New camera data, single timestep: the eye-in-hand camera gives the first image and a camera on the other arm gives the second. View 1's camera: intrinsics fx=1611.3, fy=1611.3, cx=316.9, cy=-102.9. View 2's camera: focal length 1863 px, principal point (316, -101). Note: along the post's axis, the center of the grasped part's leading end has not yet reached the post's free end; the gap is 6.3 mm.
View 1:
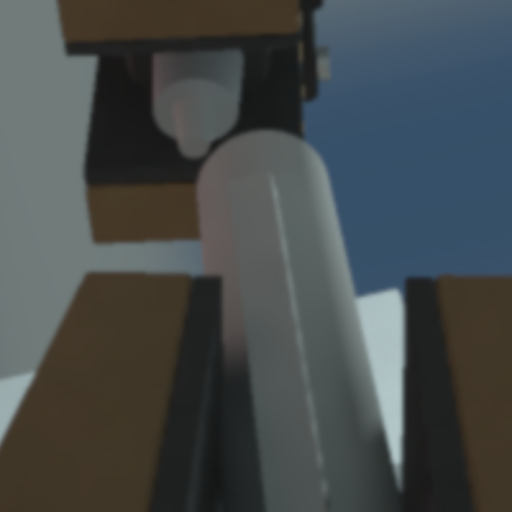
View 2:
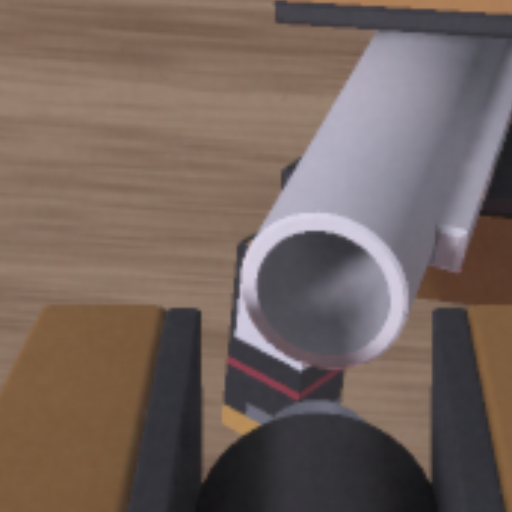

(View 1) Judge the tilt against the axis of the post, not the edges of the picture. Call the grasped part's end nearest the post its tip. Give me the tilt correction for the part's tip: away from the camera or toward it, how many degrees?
Toward the camera, 14°
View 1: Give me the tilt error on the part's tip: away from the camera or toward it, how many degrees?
Away from the camera, 14°
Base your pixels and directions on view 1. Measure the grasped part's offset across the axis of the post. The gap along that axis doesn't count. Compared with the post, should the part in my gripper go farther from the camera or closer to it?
It should go farther from the camera.
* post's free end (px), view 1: (194, 147)
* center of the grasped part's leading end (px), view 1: (262, 187)
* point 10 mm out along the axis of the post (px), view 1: (190, 222)
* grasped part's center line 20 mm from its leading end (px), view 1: (282, 313)
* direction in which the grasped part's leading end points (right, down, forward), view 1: [-0.11, -0.35, 0.93]
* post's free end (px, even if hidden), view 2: (316, 422)
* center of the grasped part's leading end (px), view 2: (322, 293)
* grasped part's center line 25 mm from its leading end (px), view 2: (390, 152)
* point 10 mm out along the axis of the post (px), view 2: (316, 358)
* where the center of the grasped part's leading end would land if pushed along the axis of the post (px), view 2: (323, 331)
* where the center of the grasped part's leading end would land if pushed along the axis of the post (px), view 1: (262, 140)
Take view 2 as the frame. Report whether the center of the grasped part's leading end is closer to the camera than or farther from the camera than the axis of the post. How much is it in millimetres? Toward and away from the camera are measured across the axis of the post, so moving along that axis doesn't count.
6.6 mm closer
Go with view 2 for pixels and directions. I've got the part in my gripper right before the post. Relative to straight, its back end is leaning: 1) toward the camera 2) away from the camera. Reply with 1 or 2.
1
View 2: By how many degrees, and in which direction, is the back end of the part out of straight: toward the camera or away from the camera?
5°, toward the camera
